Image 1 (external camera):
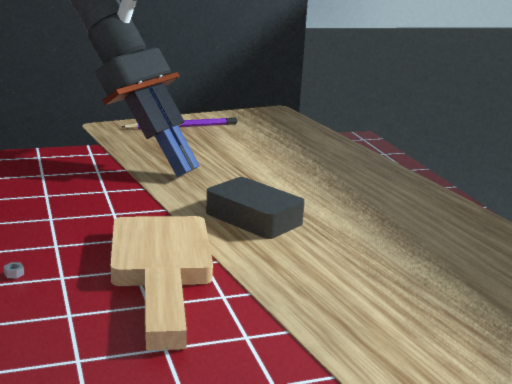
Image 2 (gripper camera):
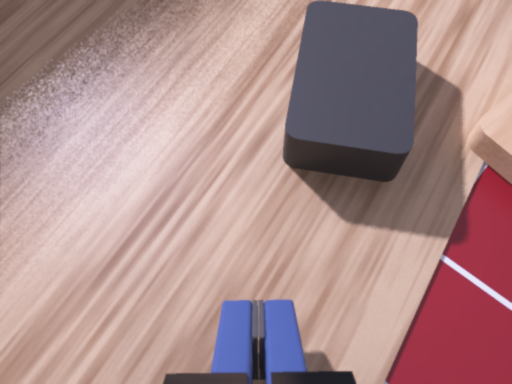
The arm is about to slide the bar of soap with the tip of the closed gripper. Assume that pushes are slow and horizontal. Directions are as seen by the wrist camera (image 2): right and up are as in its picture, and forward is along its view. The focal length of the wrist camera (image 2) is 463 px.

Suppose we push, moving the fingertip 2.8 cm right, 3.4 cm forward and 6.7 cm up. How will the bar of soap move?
It slides along with almost no turn.
